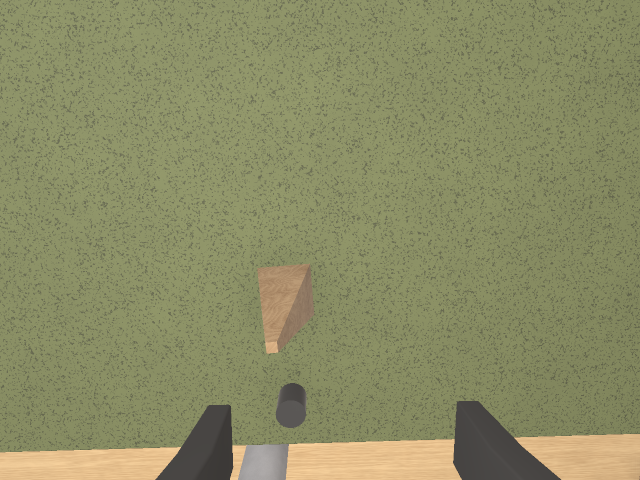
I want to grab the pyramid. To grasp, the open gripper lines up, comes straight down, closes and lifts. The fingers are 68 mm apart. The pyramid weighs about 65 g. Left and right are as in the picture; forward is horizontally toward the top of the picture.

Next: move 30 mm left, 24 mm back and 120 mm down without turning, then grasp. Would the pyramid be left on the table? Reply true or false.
false
